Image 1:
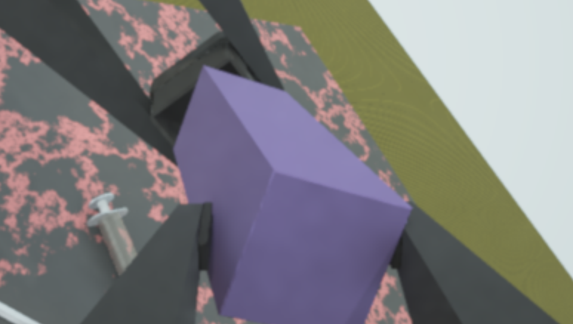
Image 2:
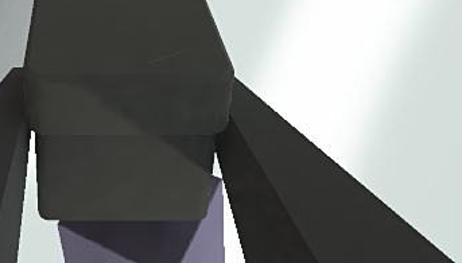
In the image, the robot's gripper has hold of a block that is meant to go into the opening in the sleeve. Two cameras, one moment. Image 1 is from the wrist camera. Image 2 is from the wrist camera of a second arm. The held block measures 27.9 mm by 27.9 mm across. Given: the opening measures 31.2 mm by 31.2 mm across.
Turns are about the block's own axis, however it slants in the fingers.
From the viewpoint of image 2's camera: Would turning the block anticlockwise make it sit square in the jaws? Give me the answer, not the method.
No
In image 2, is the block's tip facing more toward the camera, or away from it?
Toward
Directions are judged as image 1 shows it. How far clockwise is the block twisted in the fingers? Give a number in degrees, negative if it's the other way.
+21
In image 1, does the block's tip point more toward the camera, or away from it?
Away
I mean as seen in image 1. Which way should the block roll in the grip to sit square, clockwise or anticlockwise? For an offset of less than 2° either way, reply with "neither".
Anticlockwise
